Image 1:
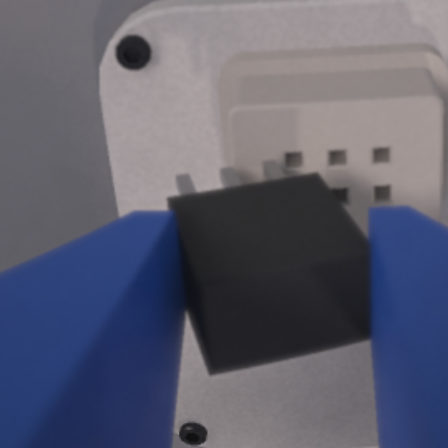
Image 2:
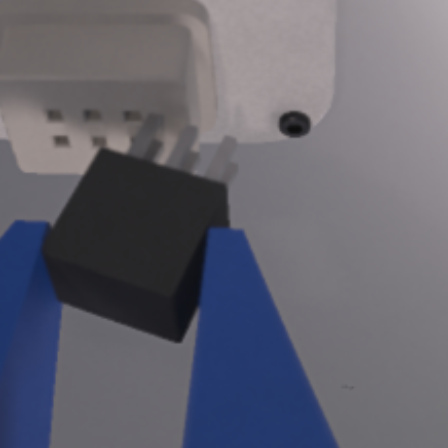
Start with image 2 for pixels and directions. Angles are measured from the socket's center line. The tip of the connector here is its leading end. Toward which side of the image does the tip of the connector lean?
Right

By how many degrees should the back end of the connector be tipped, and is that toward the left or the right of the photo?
18°, toward the right.

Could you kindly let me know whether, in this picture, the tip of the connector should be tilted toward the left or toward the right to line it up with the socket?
The tip should be tilted toward the left.

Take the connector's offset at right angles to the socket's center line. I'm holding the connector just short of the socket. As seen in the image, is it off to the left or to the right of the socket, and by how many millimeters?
To the right, 12.5 mm

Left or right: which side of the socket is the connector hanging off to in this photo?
right

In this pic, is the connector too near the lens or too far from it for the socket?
Too near

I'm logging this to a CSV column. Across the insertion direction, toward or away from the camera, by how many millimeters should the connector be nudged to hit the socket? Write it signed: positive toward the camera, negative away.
-2.9

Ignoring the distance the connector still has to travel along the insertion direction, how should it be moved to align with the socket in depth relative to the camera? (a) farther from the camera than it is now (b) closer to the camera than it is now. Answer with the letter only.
a

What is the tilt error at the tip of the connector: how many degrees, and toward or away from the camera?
4° toward the camera

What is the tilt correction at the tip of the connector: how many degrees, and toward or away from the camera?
4° away from the camera
